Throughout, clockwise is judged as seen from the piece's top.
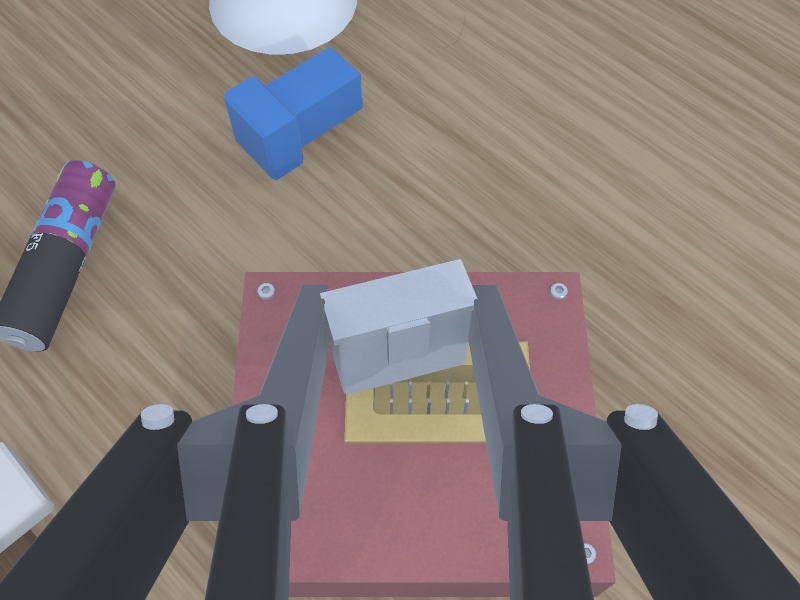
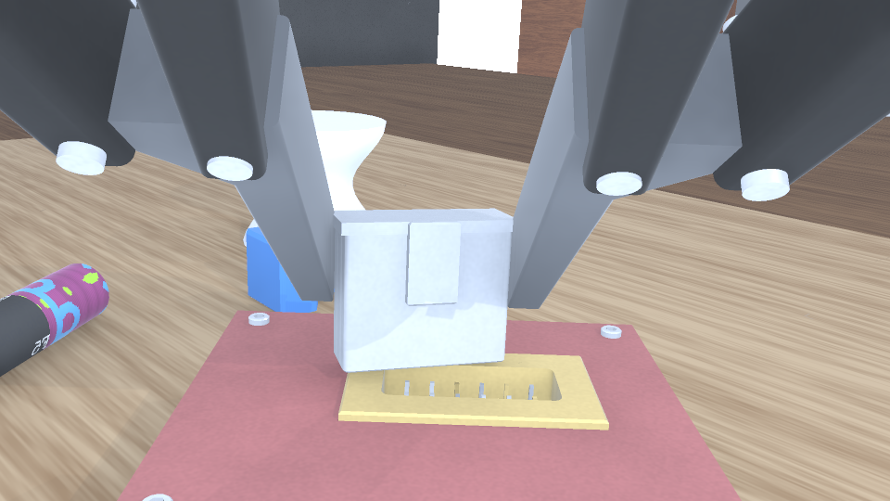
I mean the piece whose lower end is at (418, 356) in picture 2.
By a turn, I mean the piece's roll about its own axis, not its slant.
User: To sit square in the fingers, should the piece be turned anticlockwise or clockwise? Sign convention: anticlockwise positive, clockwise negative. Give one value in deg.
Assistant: -16
